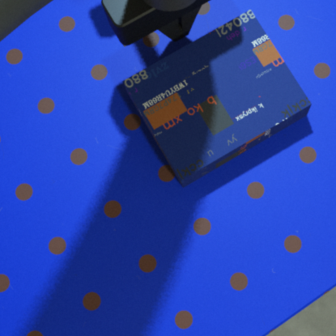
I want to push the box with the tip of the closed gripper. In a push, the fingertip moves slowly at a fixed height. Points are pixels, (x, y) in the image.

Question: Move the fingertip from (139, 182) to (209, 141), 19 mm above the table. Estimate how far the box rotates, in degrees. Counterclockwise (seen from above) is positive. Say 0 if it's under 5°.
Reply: 15
